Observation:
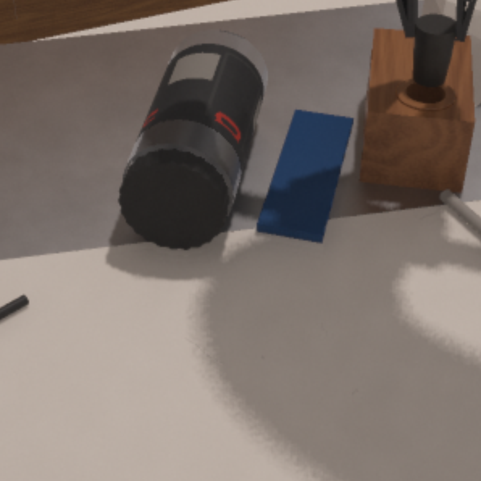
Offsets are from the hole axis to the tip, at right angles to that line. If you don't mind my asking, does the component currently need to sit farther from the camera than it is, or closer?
closer
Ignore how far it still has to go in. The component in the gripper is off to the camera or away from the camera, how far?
Away from the camera, 12 mm.
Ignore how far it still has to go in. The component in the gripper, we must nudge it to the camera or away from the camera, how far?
To the camera, 12 mm.
